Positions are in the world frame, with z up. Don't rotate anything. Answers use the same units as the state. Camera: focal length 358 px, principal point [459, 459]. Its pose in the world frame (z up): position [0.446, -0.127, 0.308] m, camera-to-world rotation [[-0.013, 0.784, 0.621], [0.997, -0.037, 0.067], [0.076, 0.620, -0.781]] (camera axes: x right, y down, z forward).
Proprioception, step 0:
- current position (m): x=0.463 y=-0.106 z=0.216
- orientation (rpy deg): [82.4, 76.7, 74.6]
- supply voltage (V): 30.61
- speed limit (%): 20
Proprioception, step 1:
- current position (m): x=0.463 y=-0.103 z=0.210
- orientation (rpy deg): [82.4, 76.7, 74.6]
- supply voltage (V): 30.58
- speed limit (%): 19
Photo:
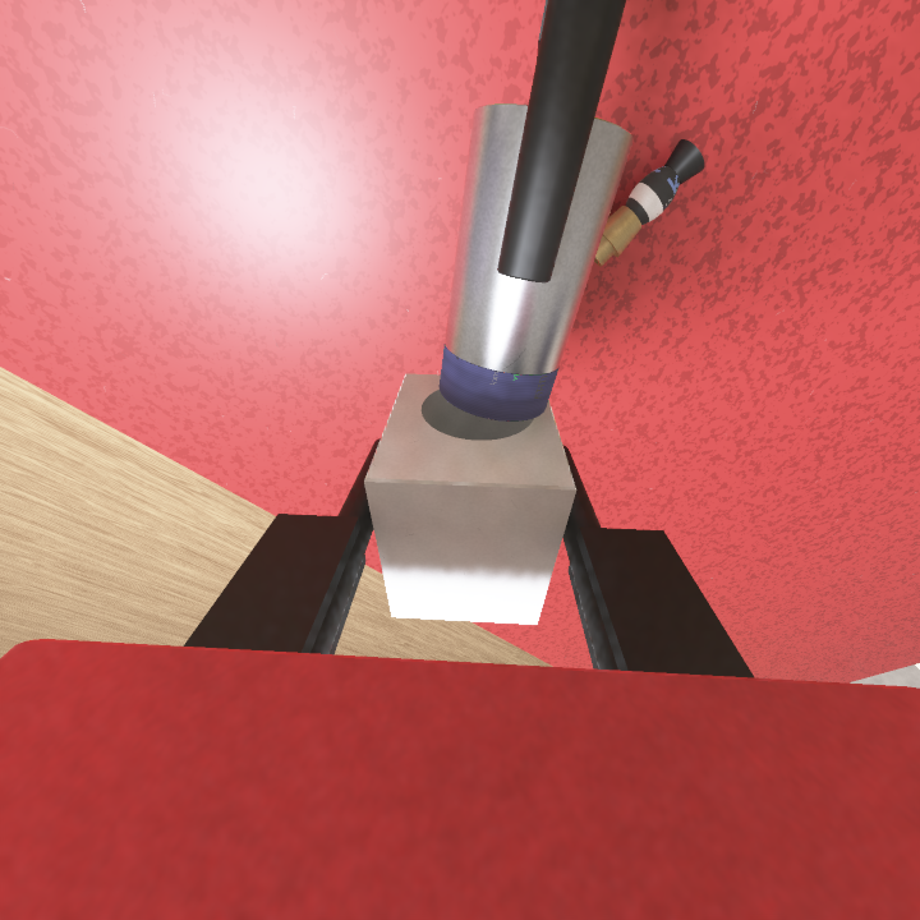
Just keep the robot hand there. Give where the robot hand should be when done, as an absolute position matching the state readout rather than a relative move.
x=0.463 y=-0.103 z=0.210
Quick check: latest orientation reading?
[82.4, 76.7, 74.6]
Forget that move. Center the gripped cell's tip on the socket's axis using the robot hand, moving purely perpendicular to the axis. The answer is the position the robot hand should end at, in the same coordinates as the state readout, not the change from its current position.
x=0.463 y=-0.108 z=0.214
